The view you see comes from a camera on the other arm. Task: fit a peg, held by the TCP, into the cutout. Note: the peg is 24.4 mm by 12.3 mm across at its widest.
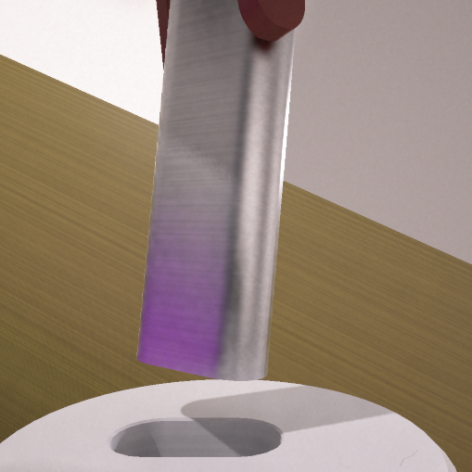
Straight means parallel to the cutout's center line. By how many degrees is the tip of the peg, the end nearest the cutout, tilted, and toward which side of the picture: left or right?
5° to the left

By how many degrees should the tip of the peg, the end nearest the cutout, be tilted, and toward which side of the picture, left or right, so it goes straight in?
5° to the right

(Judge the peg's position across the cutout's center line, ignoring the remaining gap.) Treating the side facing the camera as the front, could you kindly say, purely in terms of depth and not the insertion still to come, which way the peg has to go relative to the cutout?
Toward the front

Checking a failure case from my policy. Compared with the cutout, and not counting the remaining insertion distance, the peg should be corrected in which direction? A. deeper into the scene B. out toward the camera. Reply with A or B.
B

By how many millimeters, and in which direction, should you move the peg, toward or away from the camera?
6.2 mm toward the camera
